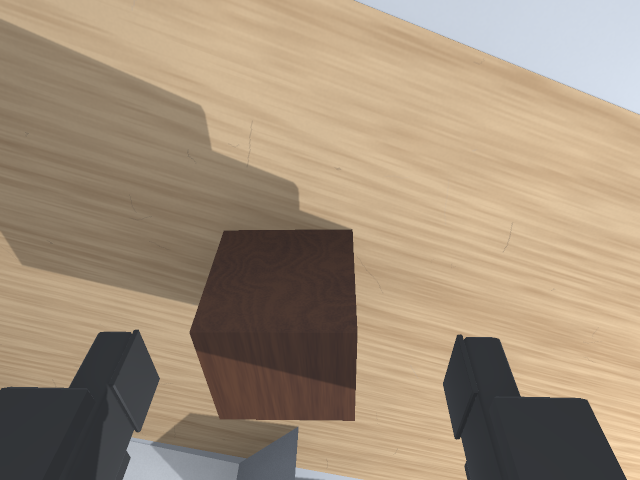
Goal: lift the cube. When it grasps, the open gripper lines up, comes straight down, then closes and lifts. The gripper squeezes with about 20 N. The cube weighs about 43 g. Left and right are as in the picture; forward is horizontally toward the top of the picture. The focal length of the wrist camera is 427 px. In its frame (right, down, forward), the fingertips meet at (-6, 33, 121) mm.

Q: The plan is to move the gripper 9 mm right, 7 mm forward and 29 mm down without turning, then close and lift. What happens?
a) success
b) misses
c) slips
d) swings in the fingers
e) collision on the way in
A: a
